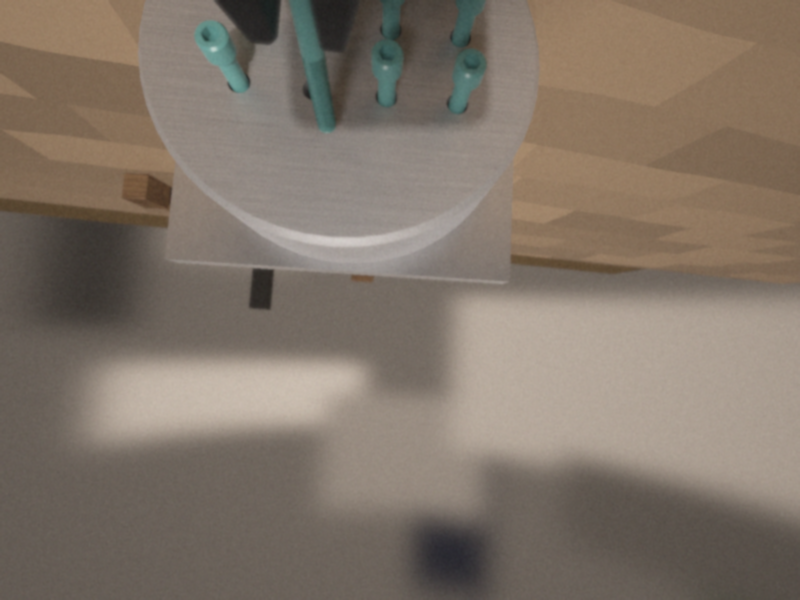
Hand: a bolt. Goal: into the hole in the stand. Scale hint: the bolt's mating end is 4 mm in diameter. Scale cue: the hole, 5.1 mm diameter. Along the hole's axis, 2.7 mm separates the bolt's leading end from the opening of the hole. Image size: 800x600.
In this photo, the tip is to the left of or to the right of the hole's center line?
Right

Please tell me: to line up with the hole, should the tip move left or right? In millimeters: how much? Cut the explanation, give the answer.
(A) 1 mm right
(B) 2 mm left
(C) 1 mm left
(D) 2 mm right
C

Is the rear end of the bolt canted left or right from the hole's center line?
Right

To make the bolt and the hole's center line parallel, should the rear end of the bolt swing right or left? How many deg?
Left, 3°

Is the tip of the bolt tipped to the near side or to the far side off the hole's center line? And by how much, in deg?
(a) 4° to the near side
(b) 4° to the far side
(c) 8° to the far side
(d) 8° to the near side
d

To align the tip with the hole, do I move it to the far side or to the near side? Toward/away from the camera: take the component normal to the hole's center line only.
Far side
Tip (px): [327, 125]
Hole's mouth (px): [313, 89]
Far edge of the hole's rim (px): [310, 79]
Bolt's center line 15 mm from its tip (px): [314, 61]
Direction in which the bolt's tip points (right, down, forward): [-0.08, 0.23, 0.97]
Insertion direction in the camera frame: [-0.06, 0.07, 1.00]
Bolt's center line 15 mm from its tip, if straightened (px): [312, 73]
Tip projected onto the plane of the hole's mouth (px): [329, 132]
